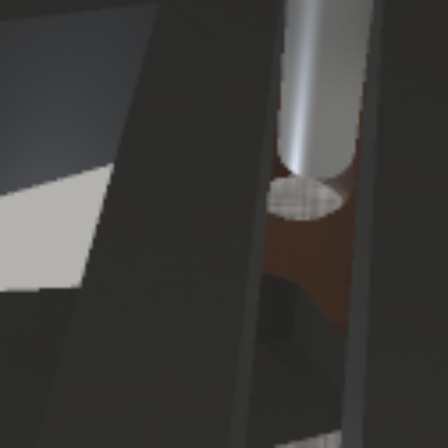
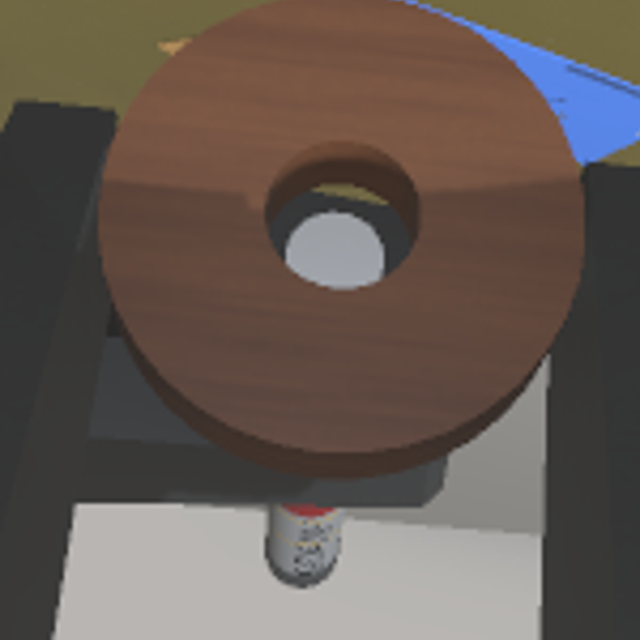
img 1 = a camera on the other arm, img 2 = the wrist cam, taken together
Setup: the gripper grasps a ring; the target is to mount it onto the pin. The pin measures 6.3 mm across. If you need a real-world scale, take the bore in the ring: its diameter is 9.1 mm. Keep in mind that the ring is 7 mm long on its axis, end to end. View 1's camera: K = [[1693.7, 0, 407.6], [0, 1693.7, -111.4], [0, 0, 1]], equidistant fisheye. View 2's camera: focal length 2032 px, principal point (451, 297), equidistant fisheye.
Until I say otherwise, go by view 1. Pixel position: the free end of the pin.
(316, 147)

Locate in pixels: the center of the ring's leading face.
(300, 173)

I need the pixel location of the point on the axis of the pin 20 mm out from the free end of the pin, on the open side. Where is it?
(305, 271)

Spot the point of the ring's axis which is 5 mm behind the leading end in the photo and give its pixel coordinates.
(297, 205)

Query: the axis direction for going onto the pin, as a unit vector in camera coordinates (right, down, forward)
[0.09, -0.68, -0.73]

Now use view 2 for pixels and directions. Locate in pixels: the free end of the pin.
(334, 258)

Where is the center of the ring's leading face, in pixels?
(338, 253)

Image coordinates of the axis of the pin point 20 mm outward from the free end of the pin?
(348, 140)

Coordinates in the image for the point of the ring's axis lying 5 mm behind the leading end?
(341, 226)

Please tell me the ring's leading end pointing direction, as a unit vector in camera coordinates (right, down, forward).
[-0.09, 0.30, 0.95]

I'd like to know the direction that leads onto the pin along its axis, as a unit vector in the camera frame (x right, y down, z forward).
[-0.09, 0.30, 0.95]

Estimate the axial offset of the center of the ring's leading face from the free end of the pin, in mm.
4

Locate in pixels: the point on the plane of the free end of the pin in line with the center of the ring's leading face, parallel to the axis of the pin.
(335, 275)

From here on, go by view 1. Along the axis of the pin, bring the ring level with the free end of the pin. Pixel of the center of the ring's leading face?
(302, 144)

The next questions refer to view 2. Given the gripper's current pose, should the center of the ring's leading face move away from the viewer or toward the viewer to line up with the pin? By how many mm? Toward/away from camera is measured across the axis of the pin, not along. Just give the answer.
1 mm away

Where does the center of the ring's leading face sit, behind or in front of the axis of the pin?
In front

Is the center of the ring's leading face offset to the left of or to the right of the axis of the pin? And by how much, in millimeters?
0 mm
